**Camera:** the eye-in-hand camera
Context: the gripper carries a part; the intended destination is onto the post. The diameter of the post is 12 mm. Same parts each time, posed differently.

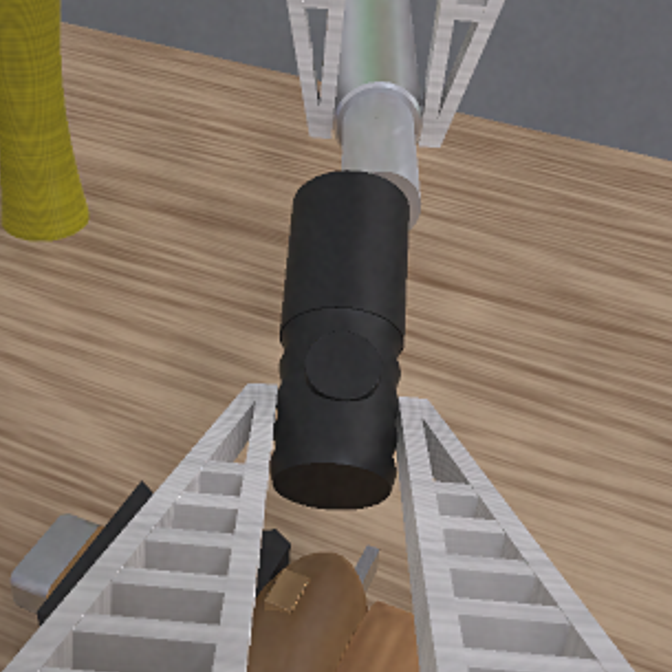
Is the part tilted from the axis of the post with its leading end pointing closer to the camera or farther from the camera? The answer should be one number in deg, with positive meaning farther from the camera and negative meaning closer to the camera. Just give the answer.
-21
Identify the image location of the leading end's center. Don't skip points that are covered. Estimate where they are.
(350, 207)
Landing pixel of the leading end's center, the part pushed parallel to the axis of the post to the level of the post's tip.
(350, 165)

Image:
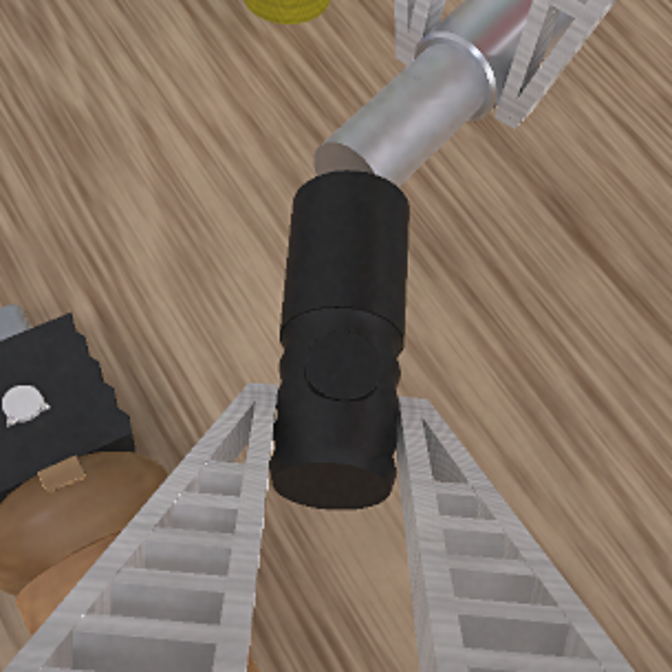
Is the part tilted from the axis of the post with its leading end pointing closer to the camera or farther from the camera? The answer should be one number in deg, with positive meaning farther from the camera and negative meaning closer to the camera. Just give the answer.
13
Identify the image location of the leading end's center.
(350, 207)
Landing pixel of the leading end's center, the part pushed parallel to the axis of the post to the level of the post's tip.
(370, 188)

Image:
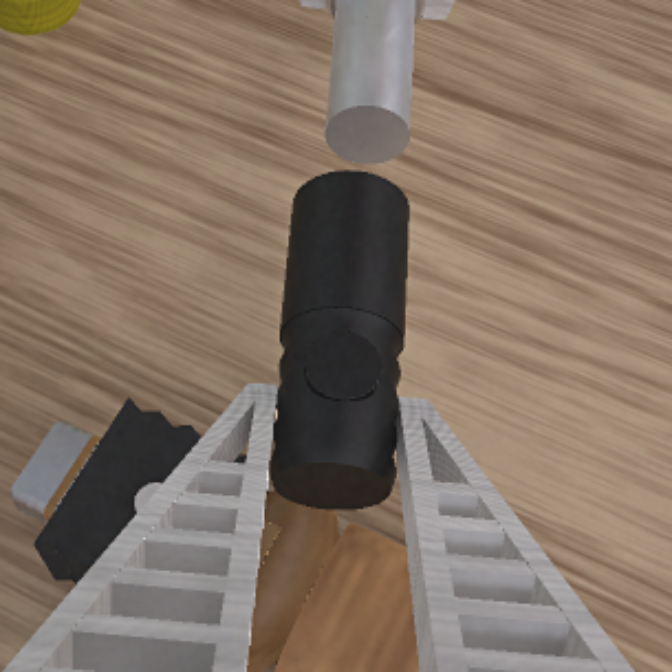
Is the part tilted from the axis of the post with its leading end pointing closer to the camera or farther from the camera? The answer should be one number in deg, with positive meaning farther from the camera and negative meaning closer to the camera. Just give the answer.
0
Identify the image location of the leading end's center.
(350, 207)
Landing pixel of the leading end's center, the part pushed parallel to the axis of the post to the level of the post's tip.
(355, 142)

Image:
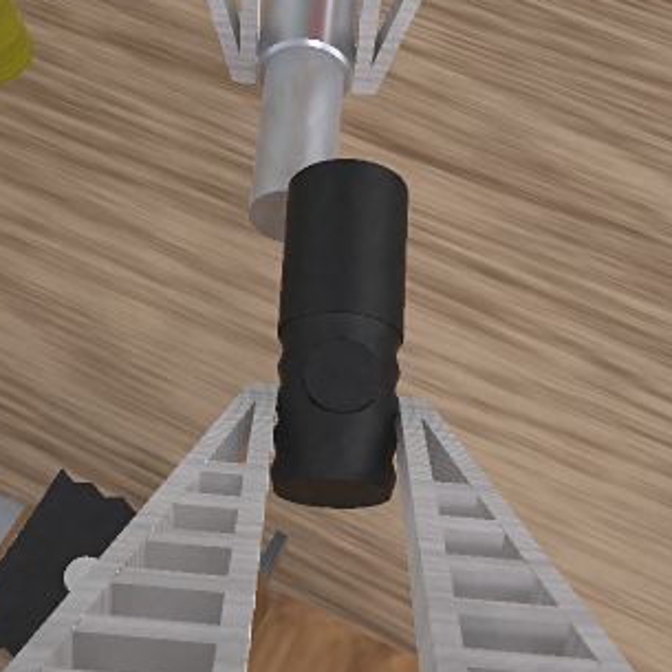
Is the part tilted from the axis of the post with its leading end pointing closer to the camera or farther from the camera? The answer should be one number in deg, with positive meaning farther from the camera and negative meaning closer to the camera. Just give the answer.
-8
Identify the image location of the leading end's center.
(348, 190)
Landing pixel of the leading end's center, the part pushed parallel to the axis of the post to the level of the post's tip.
(348, 181)
